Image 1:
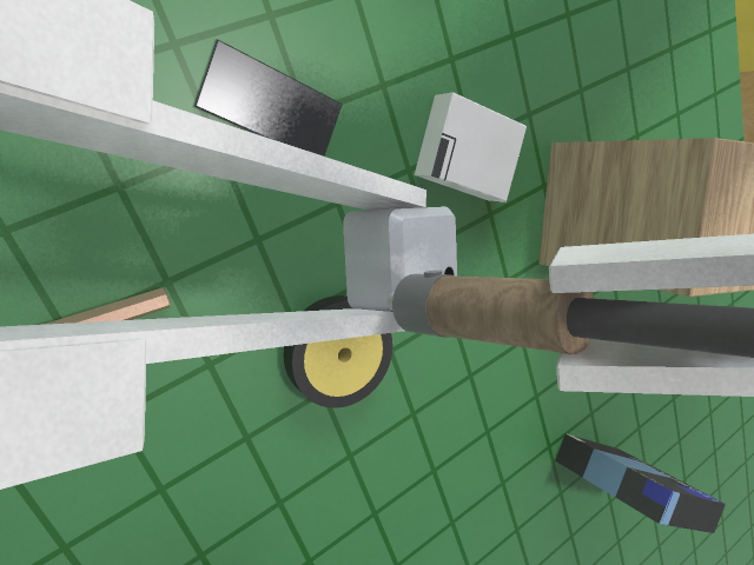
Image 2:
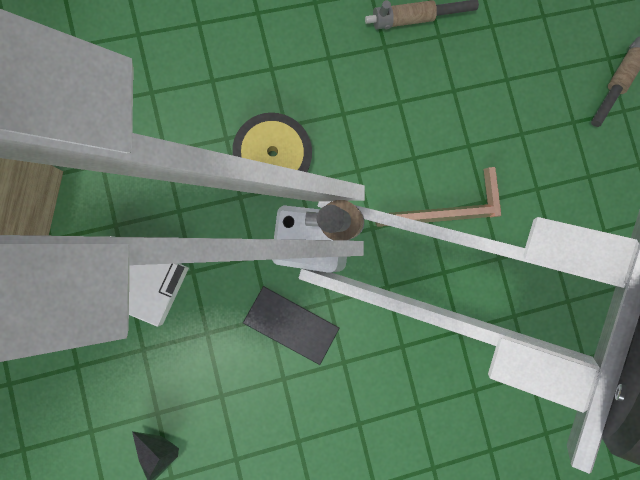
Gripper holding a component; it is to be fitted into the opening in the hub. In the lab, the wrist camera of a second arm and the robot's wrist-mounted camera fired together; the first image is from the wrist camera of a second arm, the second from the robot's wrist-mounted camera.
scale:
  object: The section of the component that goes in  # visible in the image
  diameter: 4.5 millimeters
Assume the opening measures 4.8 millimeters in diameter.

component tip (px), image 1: (394, 301)
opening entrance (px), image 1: (449, 276)
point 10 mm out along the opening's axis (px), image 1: (483, 277)
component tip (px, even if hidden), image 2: (348, 222)
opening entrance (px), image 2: (288, 221)
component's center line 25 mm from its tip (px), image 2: (344, 221)
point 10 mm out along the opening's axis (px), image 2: (279, 220)
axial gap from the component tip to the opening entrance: 0.5 mm
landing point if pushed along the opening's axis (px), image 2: (348, 222)
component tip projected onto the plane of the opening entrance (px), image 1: (392, 301)

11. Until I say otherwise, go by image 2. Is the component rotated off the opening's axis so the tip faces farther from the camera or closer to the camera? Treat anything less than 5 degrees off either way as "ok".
farther

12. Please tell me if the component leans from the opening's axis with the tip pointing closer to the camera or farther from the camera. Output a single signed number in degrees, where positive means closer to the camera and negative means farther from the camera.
-11

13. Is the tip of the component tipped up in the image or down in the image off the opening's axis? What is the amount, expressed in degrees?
1 degree up

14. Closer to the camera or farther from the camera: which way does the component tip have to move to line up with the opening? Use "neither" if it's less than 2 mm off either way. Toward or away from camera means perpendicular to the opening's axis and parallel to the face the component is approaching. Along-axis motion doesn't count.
farther

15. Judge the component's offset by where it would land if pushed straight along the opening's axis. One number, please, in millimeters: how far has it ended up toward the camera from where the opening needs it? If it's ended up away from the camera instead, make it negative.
+24.7 mm

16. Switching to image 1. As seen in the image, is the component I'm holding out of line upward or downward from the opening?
downward

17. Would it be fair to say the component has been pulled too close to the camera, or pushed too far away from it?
pulled

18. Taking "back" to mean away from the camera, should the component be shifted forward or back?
back
